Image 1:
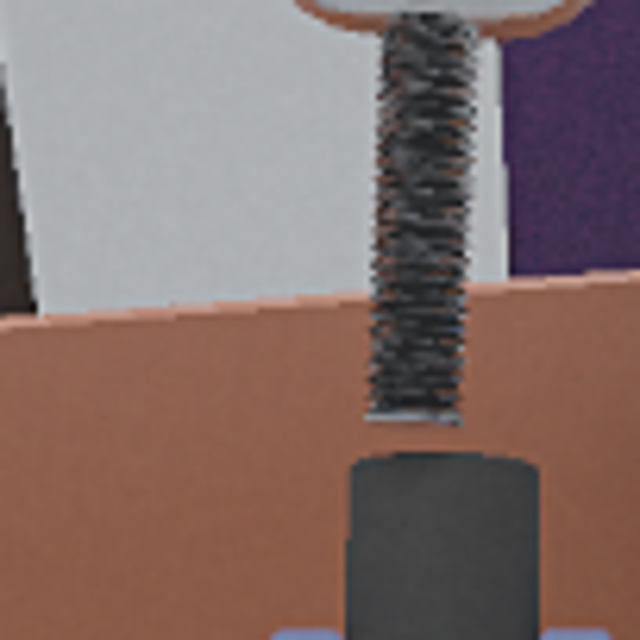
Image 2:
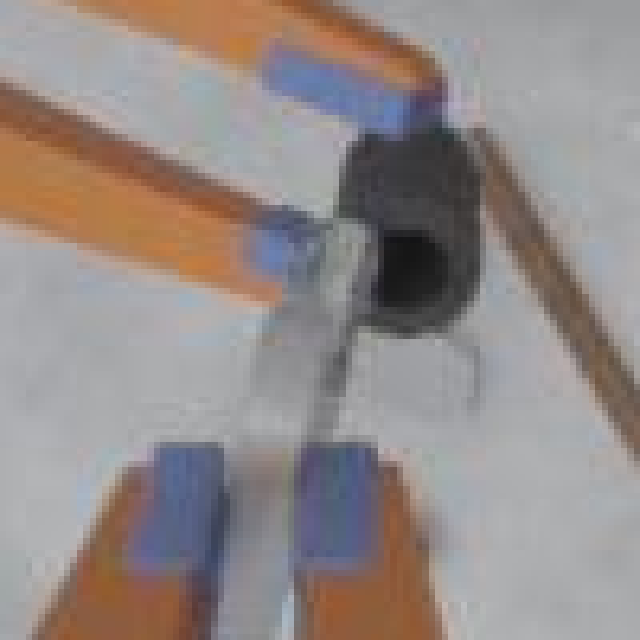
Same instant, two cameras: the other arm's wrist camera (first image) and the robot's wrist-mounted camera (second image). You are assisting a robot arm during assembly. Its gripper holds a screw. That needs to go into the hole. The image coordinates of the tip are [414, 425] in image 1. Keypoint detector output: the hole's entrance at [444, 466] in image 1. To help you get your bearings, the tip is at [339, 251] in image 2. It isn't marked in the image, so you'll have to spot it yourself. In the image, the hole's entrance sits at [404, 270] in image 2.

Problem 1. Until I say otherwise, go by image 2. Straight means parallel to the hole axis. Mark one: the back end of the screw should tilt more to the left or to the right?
right

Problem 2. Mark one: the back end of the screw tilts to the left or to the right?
left

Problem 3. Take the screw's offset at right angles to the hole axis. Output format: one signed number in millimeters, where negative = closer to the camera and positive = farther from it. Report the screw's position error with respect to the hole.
-2.2

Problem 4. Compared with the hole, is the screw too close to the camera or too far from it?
Too close

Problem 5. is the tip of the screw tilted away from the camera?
no

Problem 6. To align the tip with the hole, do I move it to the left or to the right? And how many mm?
Right, 6.6 mm
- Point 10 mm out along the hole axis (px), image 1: [444, 344]
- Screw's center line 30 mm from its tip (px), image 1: [430, 36]
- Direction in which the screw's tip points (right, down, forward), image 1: [-0.04, 1.00, 0.02]
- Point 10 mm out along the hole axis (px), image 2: [400, 314]
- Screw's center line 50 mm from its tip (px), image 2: [255, 541]
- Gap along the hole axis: 2.1 mm
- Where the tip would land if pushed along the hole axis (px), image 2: [340, 242]
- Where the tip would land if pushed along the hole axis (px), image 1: [414, 452]

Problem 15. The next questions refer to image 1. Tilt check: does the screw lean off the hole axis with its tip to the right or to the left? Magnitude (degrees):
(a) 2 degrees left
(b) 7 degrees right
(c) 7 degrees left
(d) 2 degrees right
a

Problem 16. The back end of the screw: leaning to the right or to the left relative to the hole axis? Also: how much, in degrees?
Right, 2 degrees
